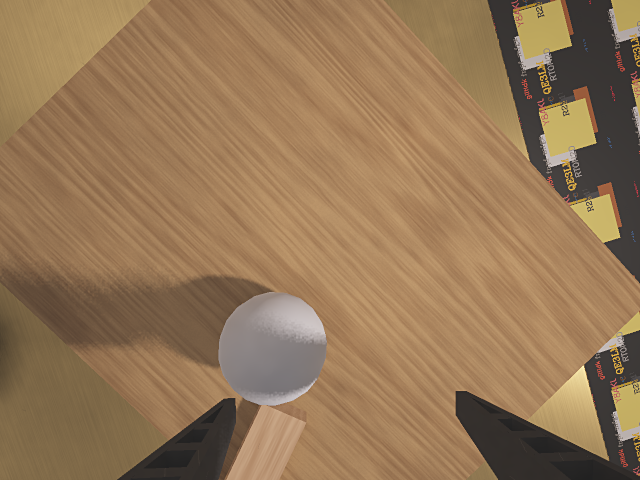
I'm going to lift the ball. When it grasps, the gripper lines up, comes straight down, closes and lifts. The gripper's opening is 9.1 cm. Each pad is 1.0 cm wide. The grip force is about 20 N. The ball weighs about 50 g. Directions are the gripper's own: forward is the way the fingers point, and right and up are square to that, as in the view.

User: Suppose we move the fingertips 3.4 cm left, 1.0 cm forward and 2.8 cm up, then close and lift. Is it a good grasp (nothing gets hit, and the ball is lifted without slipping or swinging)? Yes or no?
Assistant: No
